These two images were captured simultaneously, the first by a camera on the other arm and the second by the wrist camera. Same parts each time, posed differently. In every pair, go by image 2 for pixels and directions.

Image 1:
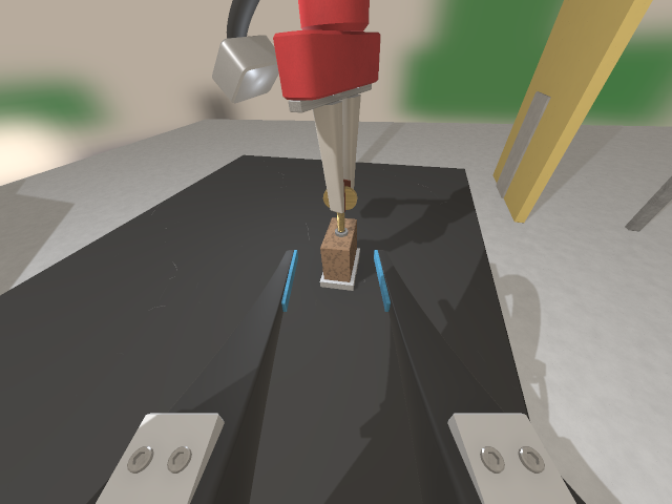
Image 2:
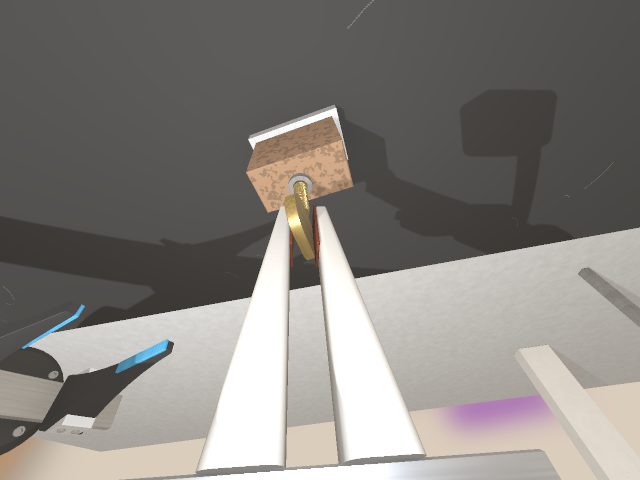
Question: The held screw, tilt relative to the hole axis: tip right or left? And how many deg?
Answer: Left, 0.3 degrees
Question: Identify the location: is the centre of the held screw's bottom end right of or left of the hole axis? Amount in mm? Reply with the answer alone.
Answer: 0.0 mm
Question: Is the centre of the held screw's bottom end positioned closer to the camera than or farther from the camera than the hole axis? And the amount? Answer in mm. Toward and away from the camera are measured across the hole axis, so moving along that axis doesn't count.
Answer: 0.0 mm
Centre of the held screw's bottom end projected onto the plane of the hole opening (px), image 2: (300, 186)
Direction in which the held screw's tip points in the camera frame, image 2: [-0.07, -0.64, 0.77]
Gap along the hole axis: 0.8 mm

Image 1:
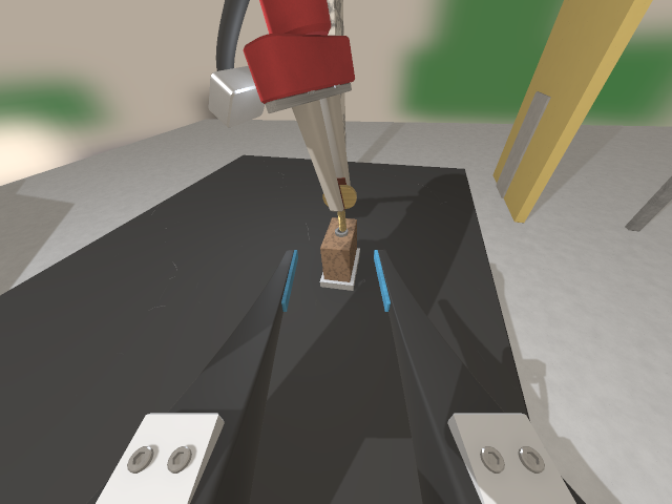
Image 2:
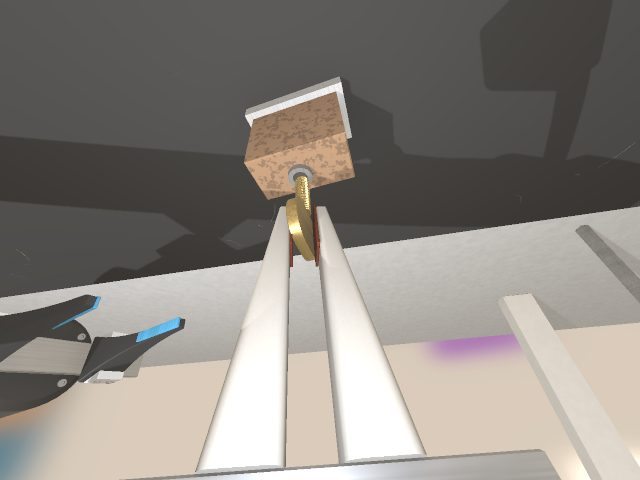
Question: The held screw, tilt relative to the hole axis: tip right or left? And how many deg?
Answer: Left, 0.2 degrees
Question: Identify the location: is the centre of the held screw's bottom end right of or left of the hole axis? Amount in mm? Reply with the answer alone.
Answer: Right, 1.1 mm
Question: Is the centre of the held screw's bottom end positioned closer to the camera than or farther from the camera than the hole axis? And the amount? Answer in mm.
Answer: Farther, 1.5 mm
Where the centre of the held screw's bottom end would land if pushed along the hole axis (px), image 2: (302, 180)
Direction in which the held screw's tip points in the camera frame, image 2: [-0.05, -0.75, 0.66]
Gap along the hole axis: 1.3 mm

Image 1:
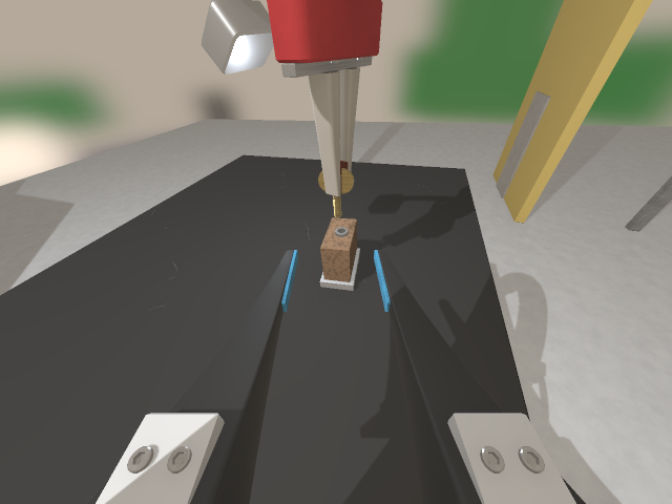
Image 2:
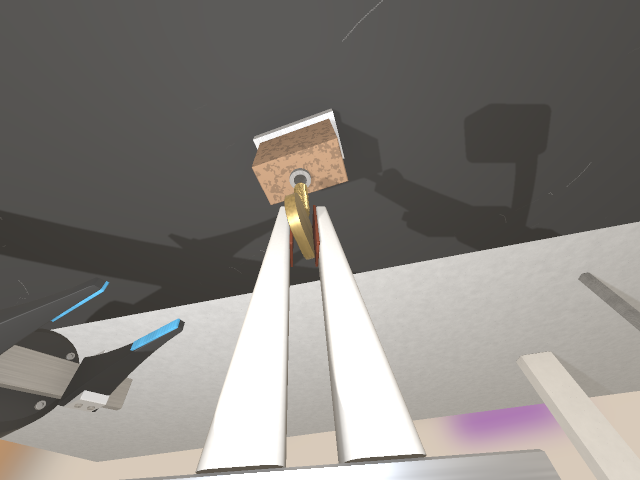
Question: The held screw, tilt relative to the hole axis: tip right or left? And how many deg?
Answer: 0.0 degrees
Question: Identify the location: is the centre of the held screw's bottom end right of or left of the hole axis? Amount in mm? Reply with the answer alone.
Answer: Right, 0.1 mm
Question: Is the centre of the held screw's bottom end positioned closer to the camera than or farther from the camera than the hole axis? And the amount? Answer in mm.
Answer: Closer, 3.5 mm
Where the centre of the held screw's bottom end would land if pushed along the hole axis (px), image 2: (300, 175)
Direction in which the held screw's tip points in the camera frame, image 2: [-0.06, -0.62, 0.78]
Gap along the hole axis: 17.4 mm

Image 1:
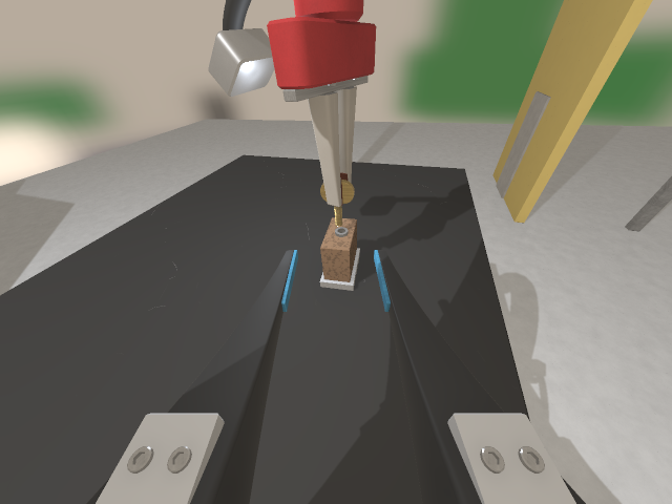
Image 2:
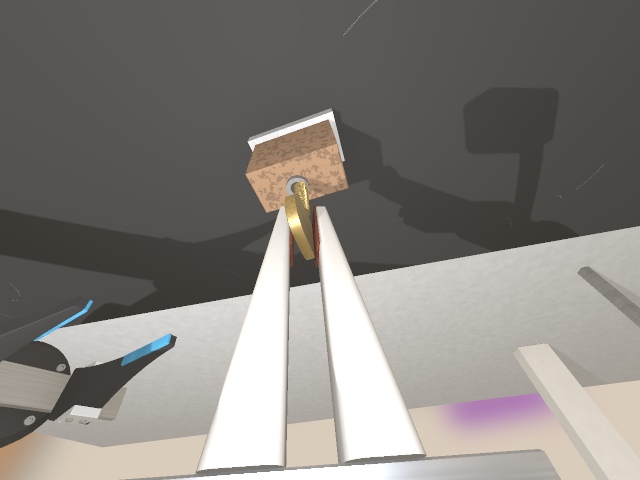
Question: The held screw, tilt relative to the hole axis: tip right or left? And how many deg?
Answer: Left, 0.1 degrees
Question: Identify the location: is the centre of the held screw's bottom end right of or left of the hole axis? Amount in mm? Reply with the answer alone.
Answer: Right, 2.0 mm
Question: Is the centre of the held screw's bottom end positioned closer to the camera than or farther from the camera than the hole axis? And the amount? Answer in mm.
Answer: Closer, 3.8 mm
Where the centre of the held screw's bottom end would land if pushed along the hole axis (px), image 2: (300, 182)
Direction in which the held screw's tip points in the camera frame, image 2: [-0.06, -0.64, 0.76]
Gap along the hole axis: 5.6 mm

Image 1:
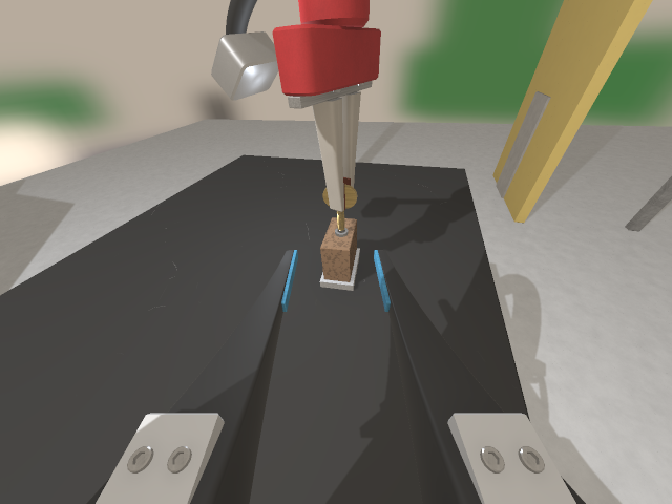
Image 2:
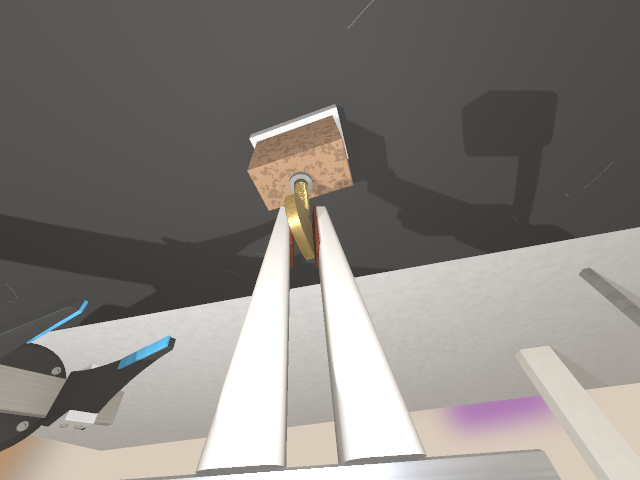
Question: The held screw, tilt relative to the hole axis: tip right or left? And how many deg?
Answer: 0.0 degrees
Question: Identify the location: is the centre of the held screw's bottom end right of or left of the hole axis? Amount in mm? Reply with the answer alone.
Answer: 0.0 mm
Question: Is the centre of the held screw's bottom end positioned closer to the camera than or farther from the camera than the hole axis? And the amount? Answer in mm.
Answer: 0.0 mm
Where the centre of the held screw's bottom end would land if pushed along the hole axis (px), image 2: (300, 185)
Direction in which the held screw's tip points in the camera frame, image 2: [-0.06, -0.64, 0.77]
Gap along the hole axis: 2.7 mm
